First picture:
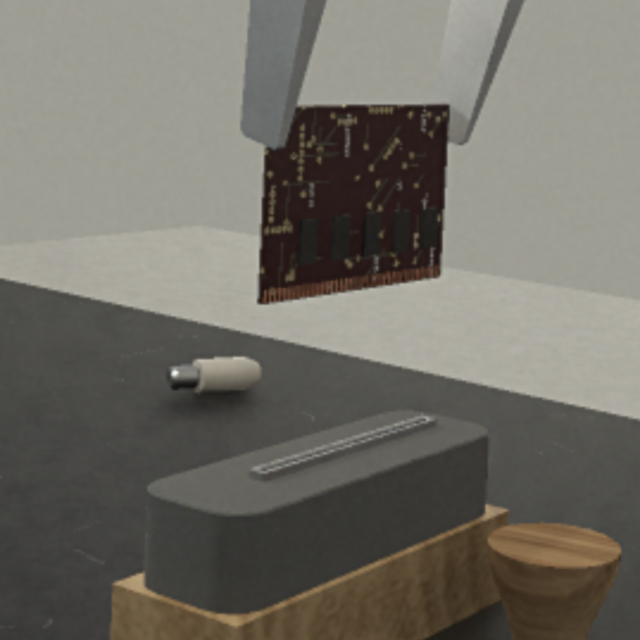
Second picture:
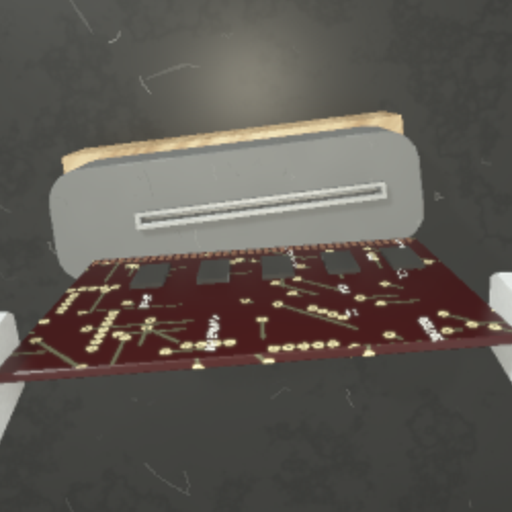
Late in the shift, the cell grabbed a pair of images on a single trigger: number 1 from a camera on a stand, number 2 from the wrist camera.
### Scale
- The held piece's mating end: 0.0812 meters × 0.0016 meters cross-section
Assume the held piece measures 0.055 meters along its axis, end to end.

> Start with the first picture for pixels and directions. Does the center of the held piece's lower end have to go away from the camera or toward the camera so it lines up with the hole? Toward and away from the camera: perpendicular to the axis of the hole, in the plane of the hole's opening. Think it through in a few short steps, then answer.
The first picture: leading end at (355, 290), hole at (349, 442)
The second picture: leading end at (255, 251), hole at (261, 205)
Let g be the gap along the axis, d the offset away from the first picture's camera, and s the offset to the right in the first picture
s ≈ -0.7 mm
In the first picture it looks 43.9 mm out along the axis: 0.96 g + 0.26 d = 43.9
In the second picture it looks -2.6 mm across the axis (right is positive): 0.79 d + 0.61 s = -2.6
Solving: g = 46.5 mm, d = -2.8 mm
Answer: away

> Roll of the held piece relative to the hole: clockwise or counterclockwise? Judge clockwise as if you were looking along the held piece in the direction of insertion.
clockwise

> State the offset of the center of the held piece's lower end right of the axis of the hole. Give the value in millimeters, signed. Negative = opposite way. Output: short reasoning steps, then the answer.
Leading end at (355, 290), hole at (349, 442)
Gap along the axis ≈ 46.3 mm
Pushed straight in, it lands at (347, 444)
Its miss has a component of 2.3 px left
Scale that way ≈ 3.36 px/mm
Offset = 2.3 / 3.36 = 0.7 mm
Answer: -0.7
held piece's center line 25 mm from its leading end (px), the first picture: (359, 205)
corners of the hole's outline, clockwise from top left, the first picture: (261, 468), (421, 418), (426, 419), (266, 469)
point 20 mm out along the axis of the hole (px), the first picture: (353, 376)
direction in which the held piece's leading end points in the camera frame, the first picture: [-0.05, 1.00, 0.06]
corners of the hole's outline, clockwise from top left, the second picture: (144, 217), (376, 188), (377, 194), (145, 223)
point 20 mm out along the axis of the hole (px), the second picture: (262, 220)
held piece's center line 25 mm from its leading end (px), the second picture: (257, 287)
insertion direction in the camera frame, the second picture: [-0.03, -0.07, 1.00]
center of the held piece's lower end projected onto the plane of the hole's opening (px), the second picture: (254, 209)

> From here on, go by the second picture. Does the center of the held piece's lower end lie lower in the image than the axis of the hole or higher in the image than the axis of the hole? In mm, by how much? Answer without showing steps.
lower, 1.4 mm

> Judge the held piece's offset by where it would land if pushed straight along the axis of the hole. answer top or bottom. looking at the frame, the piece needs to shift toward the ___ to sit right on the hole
top
